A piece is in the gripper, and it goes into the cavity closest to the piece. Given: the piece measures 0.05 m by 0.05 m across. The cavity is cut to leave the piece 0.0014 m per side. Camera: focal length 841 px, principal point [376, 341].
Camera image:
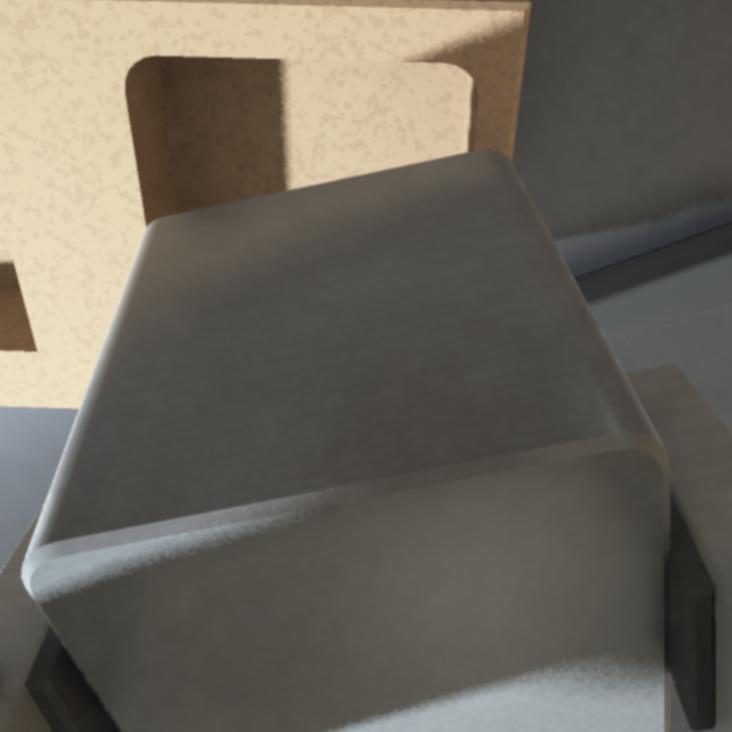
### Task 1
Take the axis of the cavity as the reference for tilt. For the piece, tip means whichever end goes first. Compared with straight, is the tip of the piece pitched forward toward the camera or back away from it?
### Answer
The tip is pitched back away from the camera.
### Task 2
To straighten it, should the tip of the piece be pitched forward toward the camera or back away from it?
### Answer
The tip should be pitched forward toward the camera.
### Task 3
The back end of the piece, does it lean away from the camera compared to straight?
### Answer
No
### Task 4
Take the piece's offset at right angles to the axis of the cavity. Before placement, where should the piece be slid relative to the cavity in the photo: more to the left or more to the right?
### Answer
It should be slid more to the left.
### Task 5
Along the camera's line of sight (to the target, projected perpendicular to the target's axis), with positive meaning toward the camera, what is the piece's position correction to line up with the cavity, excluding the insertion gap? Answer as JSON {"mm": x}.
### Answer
{"mm": 5.4}
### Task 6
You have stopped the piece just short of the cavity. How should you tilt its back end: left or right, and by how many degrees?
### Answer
Left, 5°
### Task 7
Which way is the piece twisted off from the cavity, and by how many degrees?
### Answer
Counterclockwise, 12°
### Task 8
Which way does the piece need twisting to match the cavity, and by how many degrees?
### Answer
Clockwise, 12°
